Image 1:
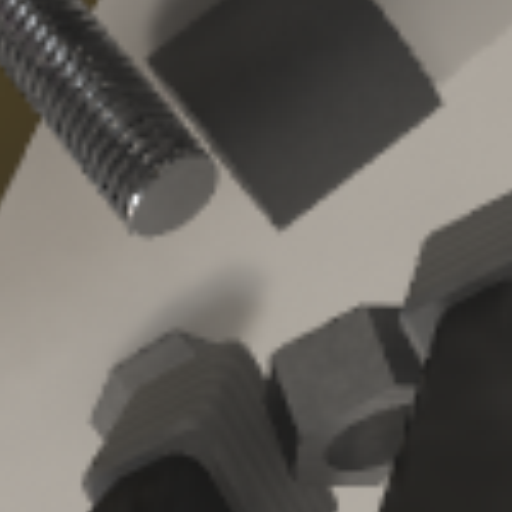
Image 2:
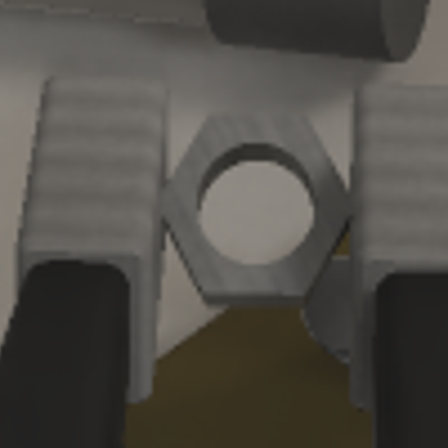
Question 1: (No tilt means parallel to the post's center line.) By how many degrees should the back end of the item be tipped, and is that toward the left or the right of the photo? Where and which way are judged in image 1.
16°, toward the right.

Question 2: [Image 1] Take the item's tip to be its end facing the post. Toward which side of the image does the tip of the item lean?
Right

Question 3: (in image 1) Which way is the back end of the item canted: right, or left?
It's canted left.

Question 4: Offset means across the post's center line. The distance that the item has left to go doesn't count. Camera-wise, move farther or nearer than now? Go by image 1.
Nearer

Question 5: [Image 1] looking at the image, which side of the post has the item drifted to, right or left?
right

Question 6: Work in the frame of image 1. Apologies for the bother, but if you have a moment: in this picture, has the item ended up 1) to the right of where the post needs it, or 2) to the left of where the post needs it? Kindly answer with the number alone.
1

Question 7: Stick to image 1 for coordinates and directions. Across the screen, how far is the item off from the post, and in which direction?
2.2 mm to the right
